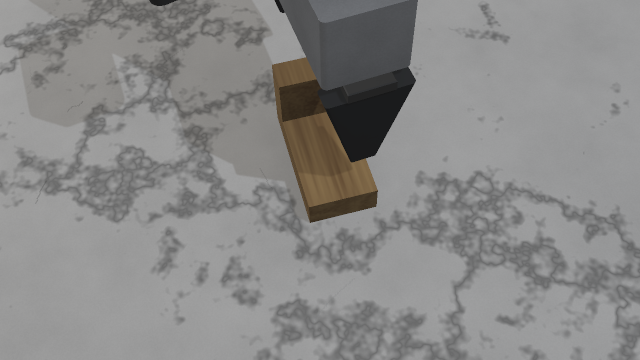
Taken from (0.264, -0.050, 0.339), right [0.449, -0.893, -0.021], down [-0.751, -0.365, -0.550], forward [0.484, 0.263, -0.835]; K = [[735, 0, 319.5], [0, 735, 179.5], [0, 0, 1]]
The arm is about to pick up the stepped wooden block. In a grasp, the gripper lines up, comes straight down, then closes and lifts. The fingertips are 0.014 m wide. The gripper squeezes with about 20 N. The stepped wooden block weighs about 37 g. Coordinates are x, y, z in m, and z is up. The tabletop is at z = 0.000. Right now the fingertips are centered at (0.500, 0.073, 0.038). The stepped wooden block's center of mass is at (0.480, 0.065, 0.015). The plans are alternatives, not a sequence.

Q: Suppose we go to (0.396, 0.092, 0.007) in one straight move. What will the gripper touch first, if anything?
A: Nothing

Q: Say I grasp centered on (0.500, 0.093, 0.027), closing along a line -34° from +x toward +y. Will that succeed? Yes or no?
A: No

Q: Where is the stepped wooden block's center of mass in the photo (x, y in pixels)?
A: (320, 133)
